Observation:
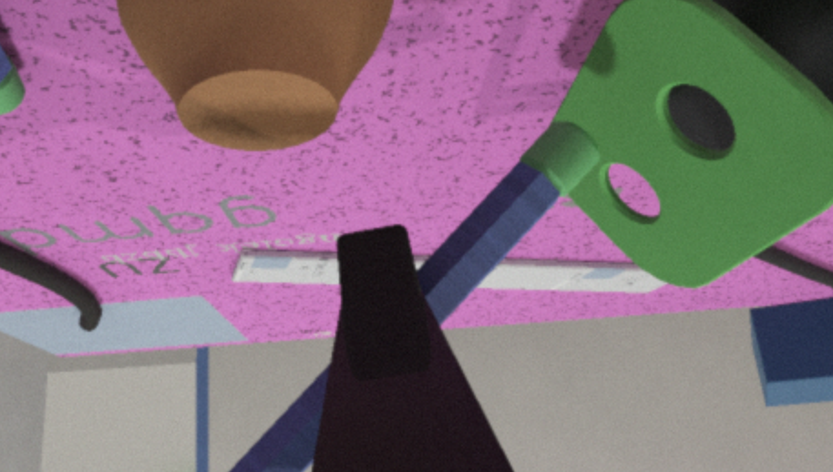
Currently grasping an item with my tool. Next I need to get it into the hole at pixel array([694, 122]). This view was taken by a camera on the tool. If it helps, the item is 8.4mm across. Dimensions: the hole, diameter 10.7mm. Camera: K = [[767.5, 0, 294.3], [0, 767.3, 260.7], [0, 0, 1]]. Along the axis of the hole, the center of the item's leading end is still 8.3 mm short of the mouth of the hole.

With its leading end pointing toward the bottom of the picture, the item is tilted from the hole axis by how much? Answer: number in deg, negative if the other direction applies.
-9
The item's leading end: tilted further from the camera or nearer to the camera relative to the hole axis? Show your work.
If it were straight, the item would be seen about 59° from end-on
It's seen about 69° from end-on
Its back end leans 69 - 59 = 10° further from the camera, so its leading end points nearer to the camera
So: Nearer
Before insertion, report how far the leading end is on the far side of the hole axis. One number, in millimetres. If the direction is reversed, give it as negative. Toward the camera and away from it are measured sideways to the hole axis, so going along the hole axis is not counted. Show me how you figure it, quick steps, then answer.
Leading end at x=579, y=137, hole at x=694, y=122
Gap along the axis ≈ 8.3 mm
Pushed straight in, it lands at x=622, y=104
Its miss has a component of 42.3 px further from the camera
Scale that way ≈ 4.7 px/mm
Offset = 42.3 / 4.7 = 9.0 mm
So: 9.0
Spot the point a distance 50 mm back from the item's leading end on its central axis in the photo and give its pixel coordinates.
x=338, y=395
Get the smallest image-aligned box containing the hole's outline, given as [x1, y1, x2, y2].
[659, 86, 731, 156]
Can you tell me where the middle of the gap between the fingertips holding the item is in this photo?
x=385, y=311
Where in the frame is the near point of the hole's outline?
x=718, y=105
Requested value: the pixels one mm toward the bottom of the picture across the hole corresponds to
7.8
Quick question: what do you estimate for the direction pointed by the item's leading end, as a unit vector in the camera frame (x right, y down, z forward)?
[0.68, -0.73, 0.01]
